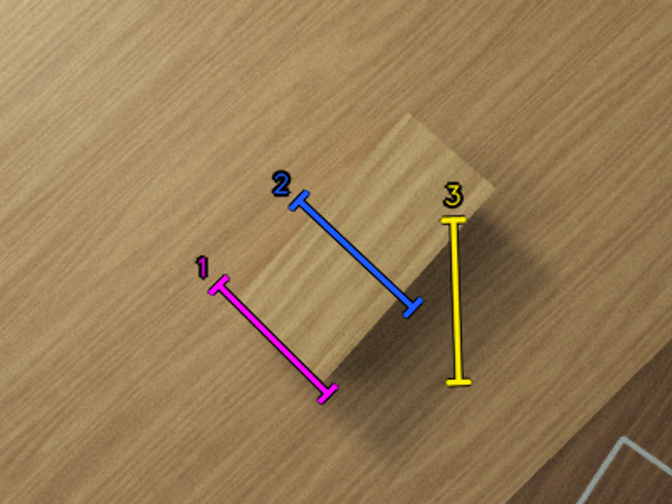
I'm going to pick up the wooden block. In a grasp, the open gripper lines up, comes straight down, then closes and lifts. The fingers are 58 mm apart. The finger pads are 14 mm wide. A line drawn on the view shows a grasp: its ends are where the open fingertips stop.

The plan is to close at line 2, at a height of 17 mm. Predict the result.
It's held firmly, and lifts cleanly.
